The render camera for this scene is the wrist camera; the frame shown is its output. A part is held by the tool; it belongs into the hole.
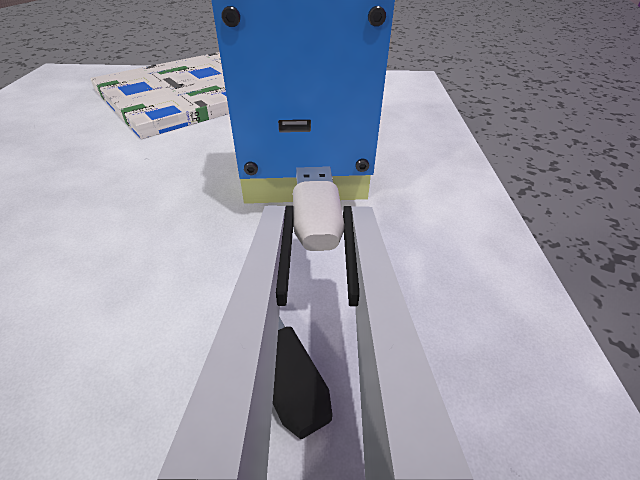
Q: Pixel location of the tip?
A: (313, 172)
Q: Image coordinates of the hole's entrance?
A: (294, 126)
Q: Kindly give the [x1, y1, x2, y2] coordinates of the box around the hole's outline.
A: [278, 119, 311, 132]
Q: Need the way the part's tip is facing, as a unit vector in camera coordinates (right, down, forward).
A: [-0.08, -0.67, 0.74]
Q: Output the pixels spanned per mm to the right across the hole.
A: 2.6
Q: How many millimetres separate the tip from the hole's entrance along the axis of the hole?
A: 24.3 mm
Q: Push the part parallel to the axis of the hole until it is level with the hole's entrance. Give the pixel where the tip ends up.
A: (309, 139)
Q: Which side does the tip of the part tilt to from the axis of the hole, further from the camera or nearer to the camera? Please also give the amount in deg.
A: 0 degrees
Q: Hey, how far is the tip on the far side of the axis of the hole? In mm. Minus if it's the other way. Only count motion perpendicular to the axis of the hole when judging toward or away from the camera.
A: 6.1
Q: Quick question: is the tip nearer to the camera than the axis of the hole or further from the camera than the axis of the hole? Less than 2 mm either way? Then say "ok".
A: Further
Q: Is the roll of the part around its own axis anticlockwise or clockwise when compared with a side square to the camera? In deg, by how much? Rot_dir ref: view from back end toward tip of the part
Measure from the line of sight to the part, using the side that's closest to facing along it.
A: 5 degrees clockwise
